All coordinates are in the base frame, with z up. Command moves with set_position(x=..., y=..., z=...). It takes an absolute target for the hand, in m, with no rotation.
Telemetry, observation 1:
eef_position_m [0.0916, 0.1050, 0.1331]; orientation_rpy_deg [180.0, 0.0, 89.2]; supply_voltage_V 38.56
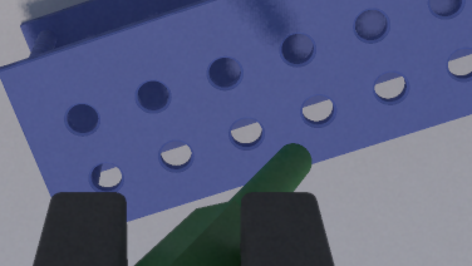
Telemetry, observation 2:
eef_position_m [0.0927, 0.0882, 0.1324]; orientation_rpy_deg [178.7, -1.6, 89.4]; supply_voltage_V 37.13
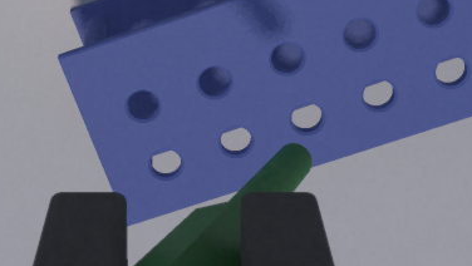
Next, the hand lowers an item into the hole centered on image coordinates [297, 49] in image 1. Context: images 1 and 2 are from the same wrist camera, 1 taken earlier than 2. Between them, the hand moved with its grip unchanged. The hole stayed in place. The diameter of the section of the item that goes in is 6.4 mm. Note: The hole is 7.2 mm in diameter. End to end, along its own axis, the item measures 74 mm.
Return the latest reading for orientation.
[178.7, -1.6, 89.4]

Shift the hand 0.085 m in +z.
set_position(x=0.0927, y=0.0882, z=0.2174)
